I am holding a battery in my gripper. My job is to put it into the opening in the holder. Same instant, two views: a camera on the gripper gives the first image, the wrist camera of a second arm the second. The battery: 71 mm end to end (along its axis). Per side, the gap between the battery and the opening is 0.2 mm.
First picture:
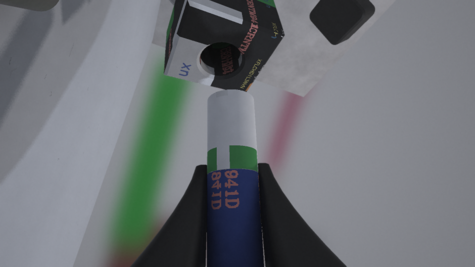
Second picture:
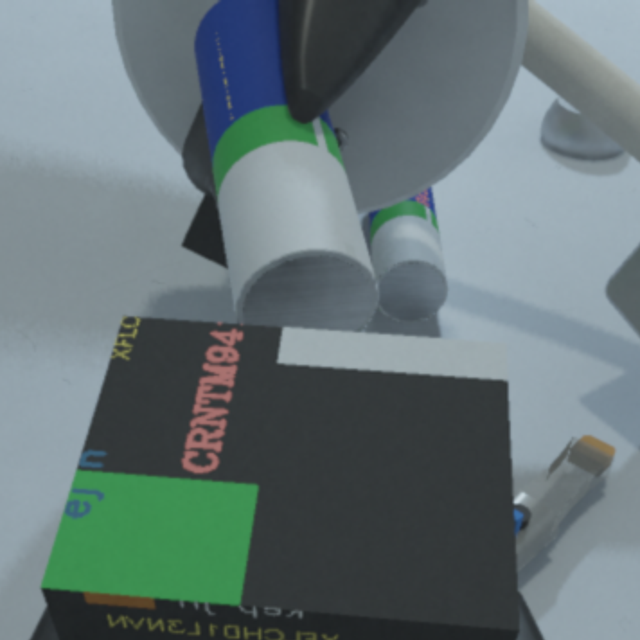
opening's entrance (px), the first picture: (221, 62)
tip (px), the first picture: (230, 100)
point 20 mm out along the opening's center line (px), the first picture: (224, 91)
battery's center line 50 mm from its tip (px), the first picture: (233, 214)
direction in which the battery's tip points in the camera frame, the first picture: [-0.03, -0.94, 0.35]
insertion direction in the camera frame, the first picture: [-0.10, -0.82, 0.56]
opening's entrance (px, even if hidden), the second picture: (290, 450)
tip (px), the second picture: (307, 307)
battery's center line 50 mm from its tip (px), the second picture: (264, 107)
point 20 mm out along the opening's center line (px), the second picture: (304, 344)
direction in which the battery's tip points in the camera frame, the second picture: [0.14, 0.80, -0.58]
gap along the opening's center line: 24.8 mm
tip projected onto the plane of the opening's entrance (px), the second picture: (290, 436)
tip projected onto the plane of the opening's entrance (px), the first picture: (226, 63)
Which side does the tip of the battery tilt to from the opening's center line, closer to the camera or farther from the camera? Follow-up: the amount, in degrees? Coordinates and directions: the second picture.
farther, 1 degree
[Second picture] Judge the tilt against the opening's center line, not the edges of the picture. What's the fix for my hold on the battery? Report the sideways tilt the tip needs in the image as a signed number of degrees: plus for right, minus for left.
-14°
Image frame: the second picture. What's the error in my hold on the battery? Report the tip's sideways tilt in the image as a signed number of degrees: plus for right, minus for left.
14°
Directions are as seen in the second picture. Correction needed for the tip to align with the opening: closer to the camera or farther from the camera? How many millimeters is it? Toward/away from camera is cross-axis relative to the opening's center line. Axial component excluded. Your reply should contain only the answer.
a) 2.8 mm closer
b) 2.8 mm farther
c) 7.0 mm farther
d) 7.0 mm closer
b
